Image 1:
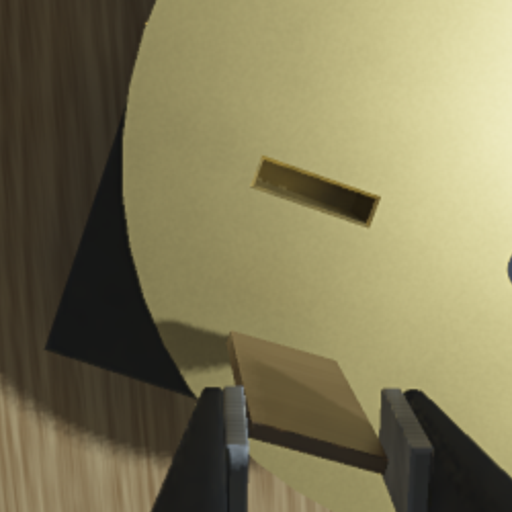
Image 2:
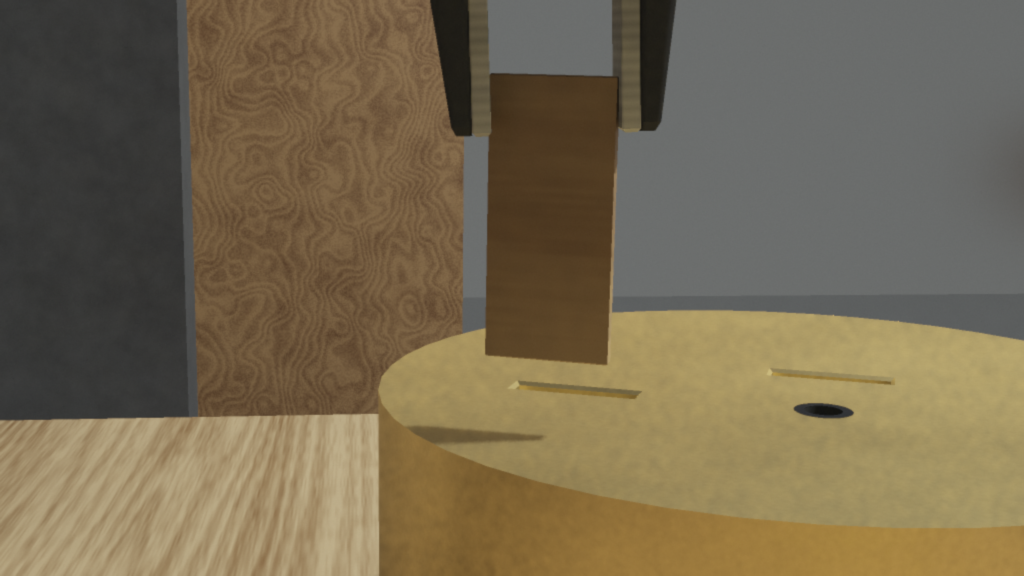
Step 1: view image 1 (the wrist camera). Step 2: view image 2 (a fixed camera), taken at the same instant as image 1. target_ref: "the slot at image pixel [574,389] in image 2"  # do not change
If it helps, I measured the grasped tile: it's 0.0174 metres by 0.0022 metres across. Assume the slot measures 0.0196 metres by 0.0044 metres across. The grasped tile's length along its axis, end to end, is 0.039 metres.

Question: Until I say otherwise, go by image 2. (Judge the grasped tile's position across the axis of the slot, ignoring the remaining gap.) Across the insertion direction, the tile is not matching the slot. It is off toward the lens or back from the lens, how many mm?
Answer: Toward the lens, 24 mm.
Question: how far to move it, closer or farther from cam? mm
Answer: farther, 24 mm
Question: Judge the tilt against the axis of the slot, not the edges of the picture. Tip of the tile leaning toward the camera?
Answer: No
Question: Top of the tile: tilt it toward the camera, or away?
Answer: Away
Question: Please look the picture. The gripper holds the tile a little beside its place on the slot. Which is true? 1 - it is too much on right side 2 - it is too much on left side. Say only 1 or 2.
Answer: 2
